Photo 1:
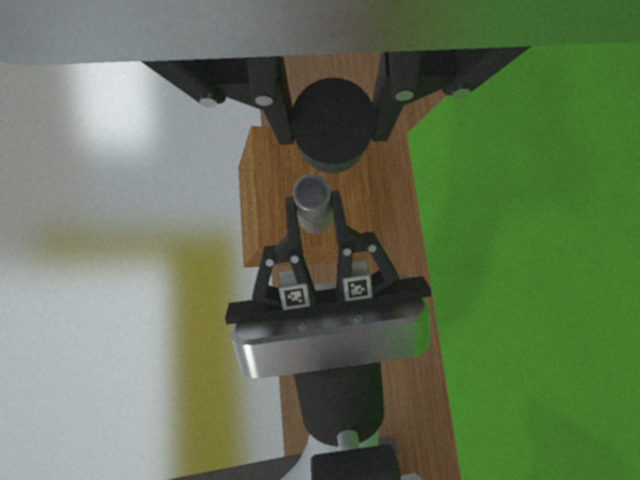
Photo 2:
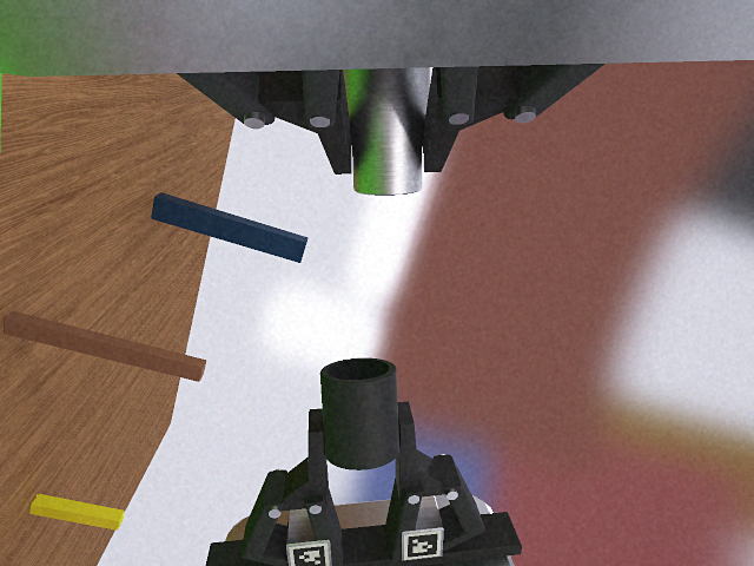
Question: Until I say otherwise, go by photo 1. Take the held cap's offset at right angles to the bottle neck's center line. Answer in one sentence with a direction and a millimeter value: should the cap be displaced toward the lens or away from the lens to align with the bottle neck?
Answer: It should be displaced 3.0 mm toward the lens.

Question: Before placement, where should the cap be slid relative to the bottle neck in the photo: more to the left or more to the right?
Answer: It should be slid more to the left.

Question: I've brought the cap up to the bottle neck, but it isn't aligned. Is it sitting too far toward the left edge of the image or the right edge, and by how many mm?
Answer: The right edge, 11.3 mm

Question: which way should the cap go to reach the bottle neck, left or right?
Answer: left

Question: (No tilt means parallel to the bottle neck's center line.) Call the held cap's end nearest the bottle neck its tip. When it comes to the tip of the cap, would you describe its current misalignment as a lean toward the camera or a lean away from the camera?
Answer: Away

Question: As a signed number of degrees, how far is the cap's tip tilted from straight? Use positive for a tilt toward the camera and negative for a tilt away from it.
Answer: -12°

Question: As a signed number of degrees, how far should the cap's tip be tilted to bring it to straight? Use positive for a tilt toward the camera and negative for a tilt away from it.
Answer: +12°
